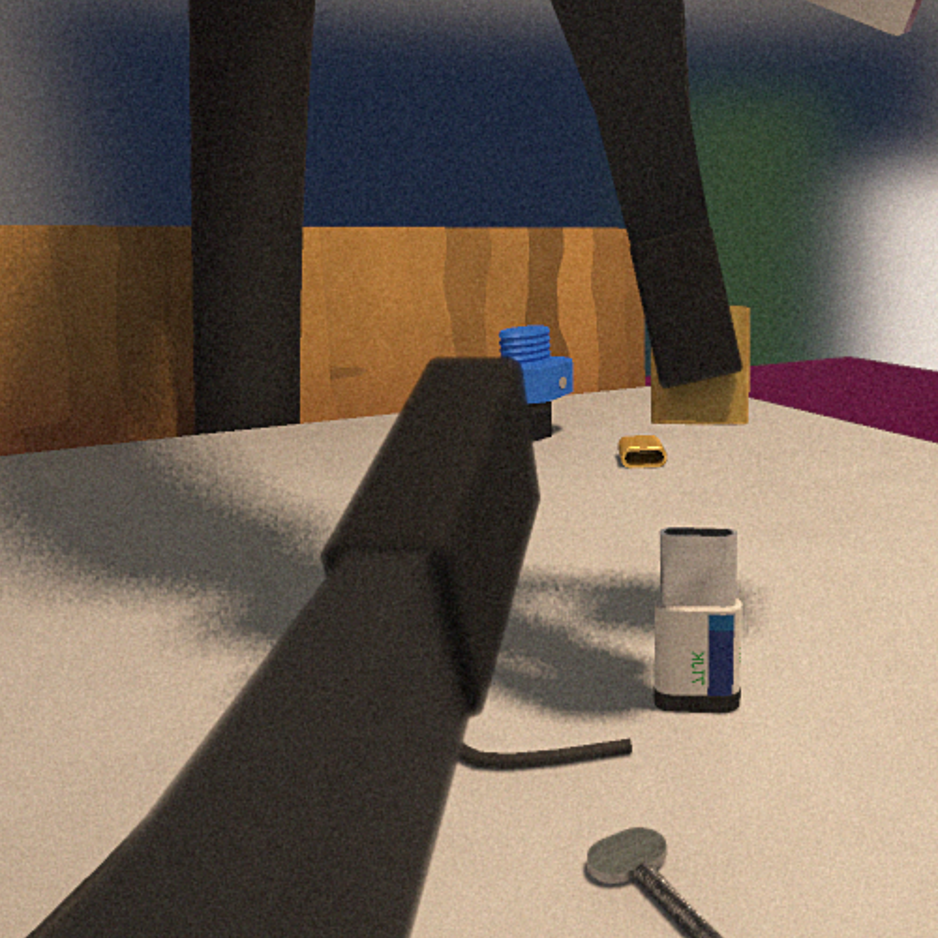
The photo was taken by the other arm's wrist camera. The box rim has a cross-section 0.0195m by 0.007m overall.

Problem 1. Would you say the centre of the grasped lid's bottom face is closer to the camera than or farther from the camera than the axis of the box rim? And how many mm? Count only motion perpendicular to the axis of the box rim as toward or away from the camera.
Closer, 0.1 mm
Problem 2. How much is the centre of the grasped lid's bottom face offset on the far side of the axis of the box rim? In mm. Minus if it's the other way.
-0.1
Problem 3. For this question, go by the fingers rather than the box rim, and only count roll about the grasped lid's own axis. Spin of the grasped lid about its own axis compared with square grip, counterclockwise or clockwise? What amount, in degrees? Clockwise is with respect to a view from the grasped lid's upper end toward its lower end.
0°
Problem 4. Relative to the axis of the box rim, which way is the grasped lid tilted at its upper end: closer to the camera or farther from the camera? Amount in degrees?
Farther, 14°
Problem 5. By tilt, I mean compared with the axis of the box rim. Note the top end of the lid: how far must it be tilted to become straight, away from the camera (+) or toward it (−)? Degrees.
-14°
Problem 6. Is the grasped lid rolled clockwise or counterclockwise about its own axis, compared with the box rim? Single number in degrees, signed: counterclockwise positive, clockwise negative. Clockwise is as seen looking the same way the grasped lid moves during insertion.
0
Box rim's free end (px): (698, 532)
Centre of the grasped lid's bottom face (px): (699, 423)
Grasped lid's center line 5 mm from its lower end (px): (699, 403)
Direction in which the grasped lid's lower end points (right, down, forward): [-0.01, 1.00, 0.04]
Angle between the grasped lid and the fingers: 13°
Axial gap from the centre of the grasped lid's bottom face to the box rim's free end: 27.7 mm
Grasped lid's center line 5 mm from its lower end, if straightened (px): (699, 403)
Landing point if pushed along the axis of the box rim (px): (698, 532)
